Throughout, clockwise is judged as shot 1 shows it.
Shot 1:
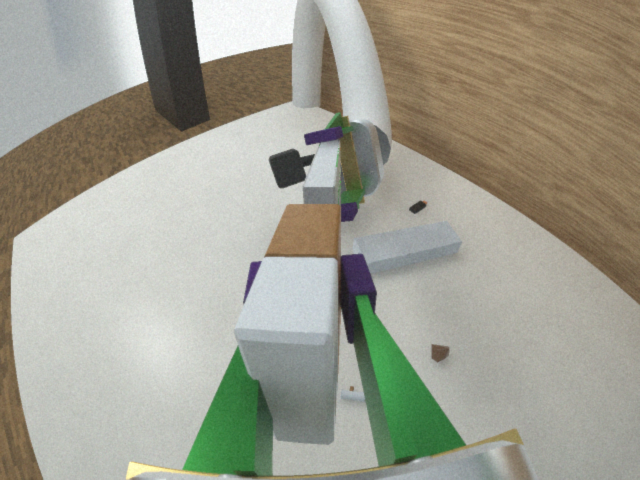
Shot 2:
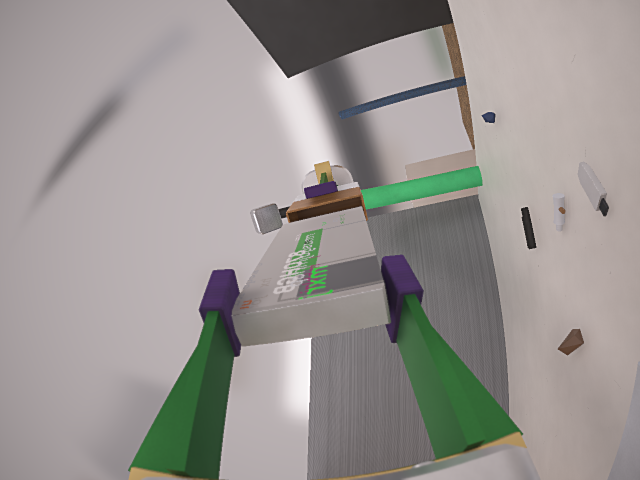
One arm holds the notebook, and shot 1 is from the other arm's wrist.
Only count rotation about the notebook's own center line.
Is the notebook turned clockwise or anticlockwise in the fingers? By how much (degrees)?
Clockwise, 11 degrees

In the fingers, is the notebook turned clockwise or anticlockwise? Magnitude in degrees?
Clockwise, 11 degrees
